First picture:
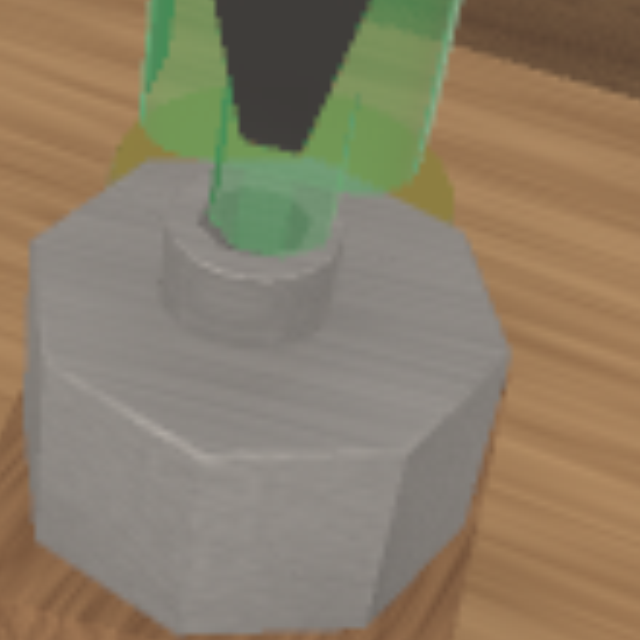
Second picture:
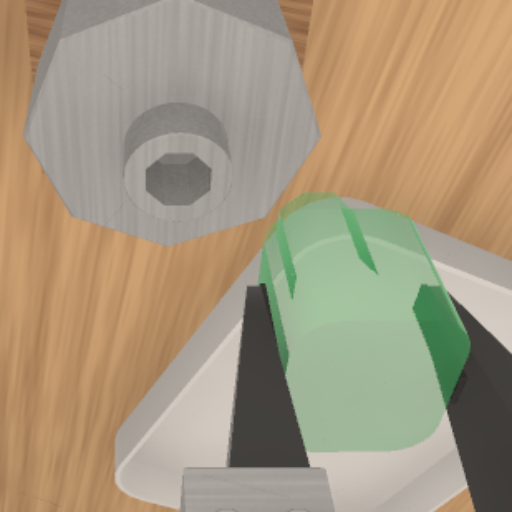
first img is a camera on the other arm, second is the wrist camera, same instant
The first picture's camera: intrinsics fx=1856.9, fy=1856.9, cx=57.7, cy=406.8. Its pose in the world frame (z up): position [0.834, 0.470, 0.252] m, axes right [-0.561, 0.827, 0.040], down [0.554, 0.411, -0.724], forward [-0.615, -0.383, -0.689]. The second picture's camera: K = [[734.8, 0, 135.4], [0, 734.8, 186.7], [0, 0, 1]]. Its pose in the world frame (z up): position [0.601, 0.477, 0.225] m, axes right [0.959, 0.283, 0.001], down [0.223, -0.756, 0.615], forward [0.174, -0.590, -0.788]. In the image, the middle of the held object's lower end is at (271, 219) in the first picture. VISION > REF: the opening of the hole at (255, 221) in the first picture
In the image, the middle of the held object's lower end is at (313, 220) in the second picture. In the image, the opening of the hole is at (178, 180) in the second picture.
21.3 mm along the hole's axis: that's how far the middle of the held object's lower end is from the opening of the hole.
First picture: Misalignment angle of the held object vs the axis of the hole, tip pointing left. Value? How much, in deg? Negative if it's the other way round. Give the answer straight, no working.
0.6
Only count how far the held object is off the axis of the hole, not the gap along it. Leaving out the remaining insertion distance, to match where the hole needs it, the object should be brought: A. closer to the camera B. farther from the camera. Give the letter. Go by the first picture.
B
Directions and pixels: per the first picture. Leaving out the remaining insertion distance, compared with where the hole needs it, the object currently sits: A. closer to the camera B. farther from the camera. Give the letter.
A
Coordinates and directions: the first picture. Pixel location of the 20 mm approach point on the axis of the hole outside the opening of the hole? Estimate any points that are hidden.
(272, 104)
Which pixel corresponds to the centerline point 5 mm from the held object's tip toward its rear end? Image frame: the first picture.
(276, 187)
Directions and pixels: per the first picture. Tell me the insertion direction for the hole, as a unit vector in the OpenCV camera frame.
[-0.04, 0.72, 0.69]
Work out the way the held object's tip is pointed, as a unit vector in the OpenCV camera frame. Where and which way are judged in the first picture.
[-0.05, 0.71, 0.70]
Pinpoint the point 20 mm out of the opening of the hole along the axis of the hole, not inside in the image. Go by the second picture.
(182, 237)
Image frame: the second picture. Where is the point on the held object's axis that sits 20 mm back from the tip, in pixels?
(335, 290)
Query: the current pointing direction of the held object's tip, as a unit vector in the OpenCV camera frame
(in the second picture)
[-0.01, -0.61, 0.80]
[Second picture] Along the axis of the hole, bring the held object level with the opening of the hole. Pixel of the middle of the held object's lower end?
(295, 159)
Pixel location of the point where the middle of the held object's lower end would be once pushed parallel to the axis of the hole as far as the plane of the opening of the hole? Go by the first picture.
(252, 346)
